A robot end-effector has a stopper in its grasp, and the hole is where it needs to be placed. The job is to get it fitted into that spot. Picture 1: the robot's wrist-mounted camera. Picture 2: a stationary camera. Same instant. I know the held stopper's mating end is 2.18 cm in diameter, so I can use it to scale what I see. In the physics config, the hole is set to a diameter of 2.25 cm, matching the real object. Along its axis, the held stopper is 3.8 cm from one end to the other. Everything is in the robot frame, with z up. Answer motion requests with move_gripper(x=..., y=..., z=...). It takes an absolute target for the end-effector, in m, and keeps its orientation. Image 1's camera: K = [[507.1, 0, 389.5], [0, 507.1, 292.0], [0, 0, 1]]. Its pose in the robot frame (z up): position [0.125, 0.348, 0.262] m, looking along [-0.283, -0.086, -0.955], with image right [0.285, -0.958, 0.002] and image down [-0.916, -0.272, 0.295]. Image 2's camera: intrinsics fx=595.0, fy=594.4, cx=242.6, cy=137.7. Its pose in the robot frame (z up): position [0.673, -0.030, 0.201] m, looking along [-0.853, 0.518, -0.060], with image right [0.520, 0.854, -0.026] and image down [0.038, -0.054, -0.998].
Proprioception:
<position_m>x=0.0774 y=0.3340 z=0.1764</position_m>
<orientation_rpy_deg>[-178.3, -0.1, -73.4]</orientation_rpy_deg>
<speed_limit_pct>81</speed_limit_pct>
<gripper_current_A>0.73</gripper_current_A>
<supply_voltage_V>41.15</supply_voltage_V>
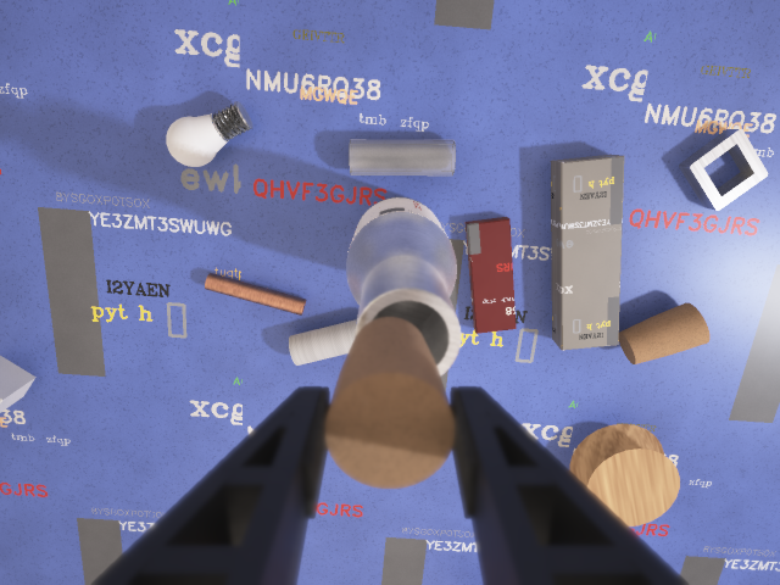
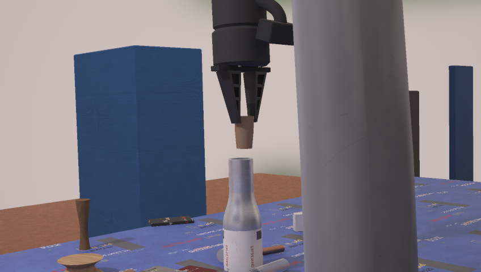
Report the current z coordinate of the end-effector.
0.1764 m
